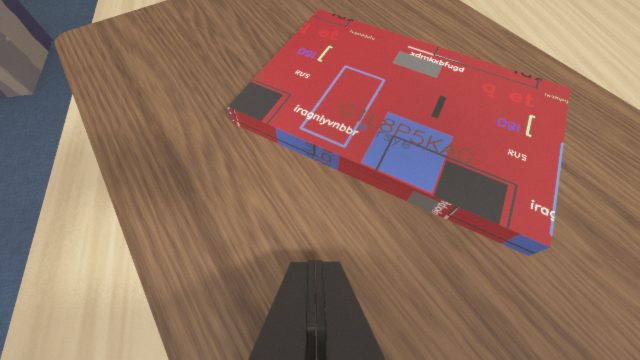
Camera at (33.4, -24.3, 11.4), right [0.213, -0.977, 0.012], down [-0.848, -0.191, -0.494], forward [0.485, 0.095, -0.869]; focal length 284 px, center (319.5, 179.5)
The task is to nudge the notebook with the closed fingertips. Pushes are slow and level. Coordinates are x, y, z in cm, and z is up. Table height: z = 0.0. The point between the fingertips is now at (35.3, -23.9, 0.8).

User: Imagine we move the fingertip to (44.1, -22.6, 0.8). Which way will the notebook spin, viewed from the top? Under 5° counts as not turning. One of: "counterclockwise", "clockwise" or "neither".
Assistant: clockwise
